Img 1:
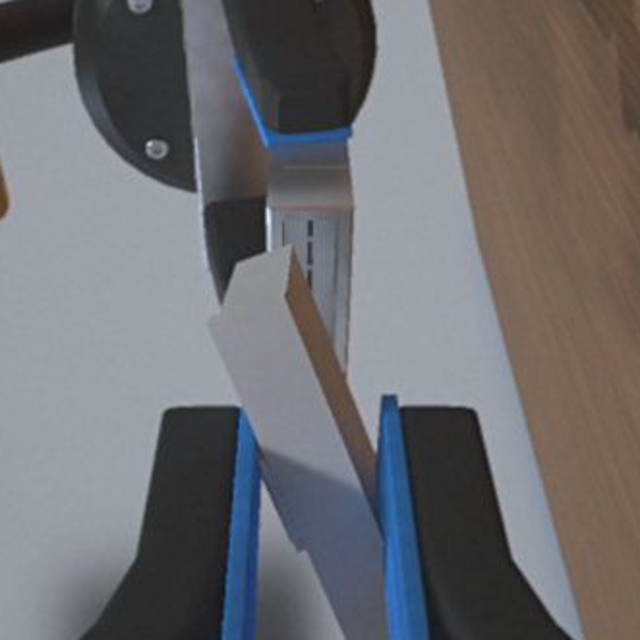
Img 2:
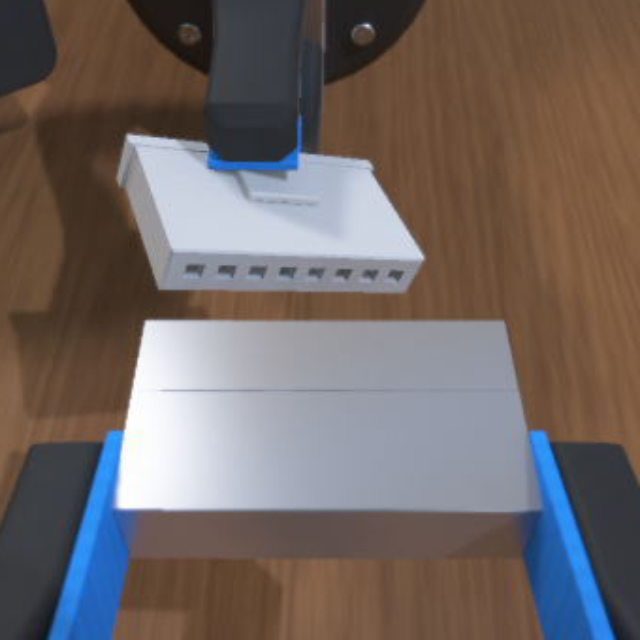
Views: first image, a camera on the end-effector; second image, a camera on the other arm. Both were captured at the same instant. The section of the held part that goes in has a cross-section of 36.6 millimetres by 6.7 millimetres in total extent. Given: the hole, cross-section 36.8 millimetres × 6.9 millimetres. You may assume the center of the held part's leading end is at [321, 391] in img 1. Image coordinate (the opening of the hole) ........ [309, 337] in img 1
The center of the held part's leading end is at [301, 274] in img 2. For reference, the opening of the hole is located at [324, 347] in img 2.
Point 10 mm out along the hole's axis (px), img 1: [310, 389]
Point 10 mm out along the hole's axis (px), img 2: [323, 286]
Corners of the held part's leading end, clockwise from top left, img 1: [237, 262], [292, 242], [398, 509], [347, 525]
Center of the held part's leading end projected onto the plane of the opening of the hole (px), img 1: [319, 320]
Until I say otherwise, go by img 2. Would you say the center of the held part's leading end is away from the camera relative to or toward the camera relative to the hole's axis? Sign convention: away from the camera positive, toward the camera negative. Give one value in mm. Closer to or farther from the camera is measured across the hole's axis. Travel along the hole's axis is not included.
1
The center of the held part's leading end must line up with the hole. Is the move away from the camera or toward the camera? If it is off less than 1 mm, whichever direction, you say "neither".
Toward
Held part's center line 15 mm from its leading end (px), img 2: [265, 201]
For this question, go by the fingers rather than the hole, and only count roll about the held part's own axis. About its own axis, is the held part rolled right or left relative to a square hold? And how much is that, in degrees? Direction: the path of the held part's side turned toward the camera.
20.8 degrees right
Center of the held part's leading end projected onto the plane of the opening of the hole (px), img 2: [299, 354]
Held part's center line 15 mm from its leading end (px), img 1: [322, 453]
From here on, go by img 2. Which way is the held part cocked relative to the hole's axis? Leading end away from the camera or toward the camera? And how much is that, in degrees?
1.2 degrees away
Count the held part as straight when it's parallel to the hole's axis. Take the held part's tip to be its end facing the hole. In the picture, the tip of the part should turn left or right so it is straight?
left
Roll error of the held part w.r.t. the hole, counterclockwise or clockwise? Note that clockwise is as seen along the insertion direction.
Counterclockwise
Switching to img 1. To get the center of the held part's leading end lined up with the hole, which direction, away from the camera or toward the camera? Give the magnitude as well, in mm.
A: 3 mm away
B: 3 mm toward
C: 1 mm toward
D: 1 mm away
A
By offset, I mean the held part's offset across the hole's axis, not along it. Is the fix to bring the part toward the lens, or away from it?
Away from the lens, 3 mm.
